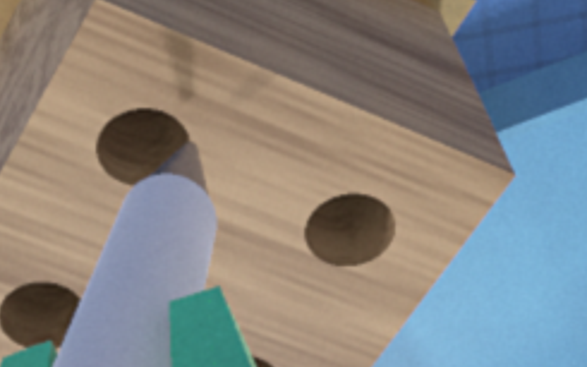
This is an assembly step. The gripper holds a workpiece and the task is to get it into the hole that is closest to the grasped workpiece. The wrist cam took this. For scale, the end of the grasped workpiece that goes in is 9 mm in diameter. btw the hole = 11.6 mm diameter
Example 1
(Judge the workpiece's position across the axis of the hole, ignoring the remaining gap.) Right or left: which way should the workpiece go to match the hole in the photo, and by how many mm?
Left, 5.7 mm
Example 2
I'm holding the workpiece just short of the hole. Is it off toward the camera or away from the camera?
It's off toward the camera.
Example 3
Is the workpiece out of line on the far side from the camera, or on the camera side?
On the camera side, 1.5 mm.
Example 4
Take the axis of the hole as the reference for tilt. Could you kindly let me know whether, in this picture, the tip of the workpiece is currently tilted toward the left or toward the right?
The tip is tilted toward the right.
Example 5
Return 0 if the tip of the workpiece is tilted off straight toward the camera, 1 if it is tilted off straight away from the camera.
1
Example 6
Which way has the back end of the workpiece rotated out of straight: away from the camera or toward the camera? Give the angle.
Toward the camera, 19°
